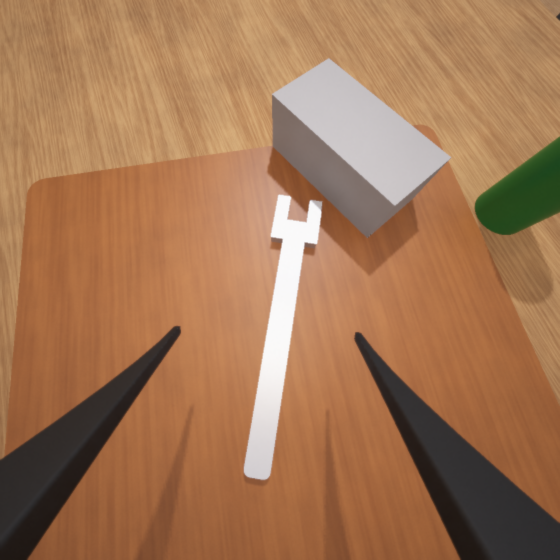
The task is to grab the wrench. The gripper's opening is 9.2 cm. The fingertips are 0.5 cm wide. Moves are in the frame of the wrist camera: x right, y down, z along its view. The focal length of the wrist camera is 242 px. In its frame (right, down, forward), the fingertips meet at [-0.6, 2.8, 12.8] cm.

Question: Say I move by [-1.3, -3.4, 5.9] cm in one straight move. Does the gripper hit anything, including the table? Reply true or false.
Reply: false

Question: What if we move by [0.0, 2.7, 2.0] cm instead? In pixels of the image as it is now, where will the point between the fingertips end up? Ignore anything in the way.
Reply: [269, 369]

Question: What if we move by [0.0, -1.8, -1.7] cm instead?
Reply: [266, 301]

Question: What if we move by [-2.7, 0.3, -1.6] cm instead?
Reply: [208, 346]

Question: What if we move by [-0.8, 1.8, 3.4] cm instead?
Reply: [258, 348]
